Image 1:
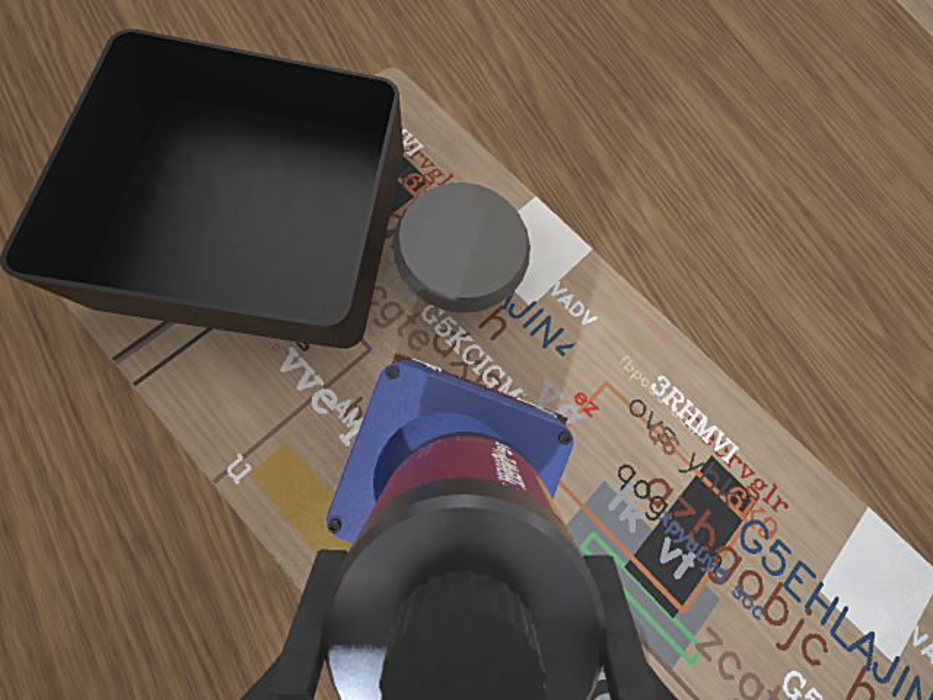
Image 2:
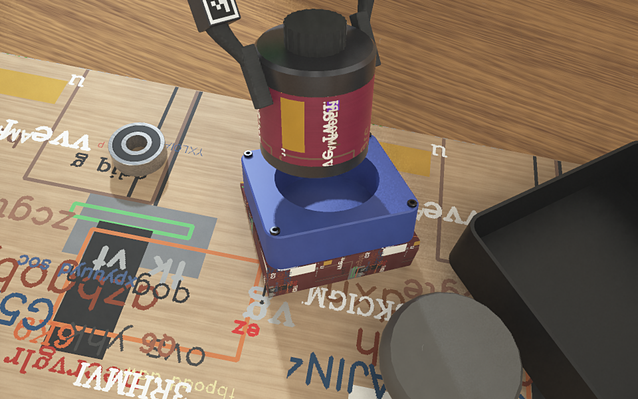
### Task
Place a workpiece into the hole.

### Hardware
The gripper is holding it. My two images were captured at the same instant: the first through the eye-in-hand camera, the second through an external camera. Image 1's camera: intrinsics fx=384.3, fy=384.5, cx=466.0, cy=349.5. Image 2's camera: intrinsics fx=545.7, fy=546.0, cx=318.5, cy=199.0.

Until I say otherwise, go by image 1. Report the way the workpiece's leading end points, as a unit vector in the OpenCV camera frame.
[0.01, -0.02, 1.00]
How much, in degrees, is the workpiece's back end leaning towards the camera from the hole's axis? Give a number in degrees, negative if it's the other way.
0
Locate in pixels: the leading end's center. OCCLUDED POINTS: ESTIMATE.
(465, 511)
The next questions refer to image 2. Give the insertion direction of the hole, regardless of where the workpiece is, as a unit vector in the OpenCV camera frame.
[-0.01, 0.75, 0.66]
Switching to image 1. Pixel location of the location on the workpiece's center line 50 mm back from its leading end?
(464, 595)
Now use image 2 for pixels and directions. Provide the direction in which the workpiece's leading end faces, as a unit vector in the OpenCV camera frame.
[-0.01, 0.76, 0.65]
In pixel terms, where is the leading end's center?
(314, 146)
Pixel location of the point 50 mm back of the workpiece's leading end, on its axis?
(314, 71)
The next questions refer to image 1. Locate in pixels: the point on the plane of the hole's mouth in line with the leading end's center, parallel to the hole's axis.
(466, 486)
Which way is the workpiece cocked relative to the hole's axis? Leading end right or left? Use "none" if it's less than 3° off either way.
none
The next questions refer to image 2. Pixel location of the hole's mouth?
(326, 176)
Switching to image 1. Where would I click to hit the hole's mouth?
(445, 484)
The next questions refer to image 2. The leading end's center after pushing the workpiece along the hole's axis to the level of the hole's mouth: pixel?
(313, 181)
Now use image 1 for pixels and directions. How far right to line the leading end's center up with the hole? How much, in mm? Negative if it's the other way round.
-10
